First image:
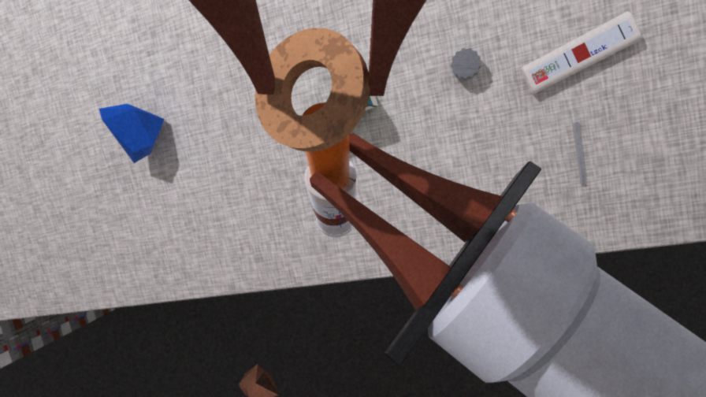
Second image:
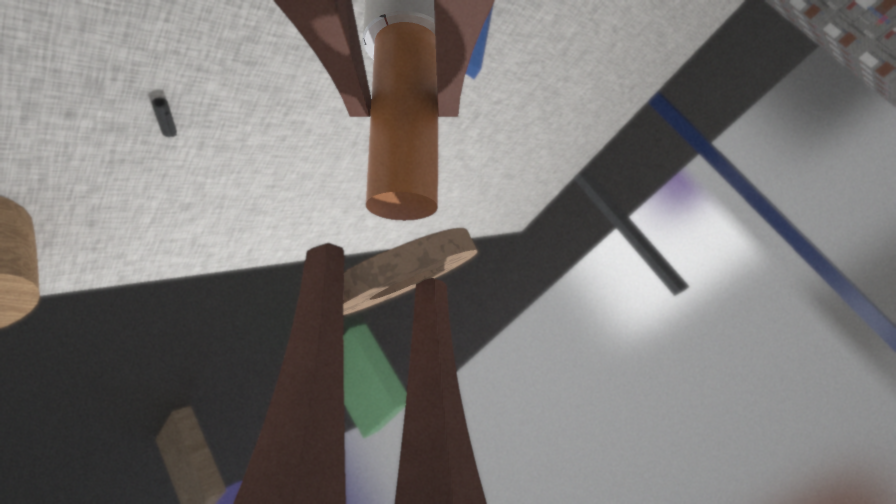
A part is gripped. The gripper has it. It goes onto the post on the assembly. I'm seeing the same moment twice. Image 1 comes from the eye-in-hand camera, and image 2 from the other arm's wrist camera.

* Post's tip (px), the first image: (324, 124)
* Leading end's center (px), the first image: (315, 93)
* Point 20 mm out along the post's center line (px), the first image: (320, 93)
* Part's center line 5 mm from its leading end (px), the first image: (307, 88)
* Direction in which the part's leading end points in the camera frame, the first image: [0.39, 0.10, 0.92]
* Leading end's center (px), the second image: (394, 262)
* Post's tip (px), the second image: (401, 207)
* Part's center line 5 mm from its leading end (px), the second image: (402, 280)
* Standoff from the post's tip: 13 mm
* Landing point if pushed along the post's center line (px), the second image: (396, 214)
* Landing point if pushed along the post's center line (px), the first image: (317, 113)
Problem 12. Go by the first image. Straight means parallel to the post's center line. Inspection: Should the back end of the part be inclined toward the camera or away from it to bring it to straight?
The back end should be inclined 9.6° away from the camera.
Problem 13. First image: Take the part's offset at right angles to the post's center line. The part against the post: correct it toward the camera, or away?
toward the camera
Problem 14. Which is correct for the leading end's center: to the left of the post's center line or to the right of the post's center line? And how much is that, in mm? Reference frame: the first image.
Left, 2 mm
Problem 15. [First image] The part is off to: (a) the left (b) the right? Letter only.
a
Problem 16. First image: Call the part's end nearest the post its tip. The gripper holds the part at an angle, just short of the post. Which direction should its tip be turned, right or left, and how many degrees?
Left, 24.7 degrees
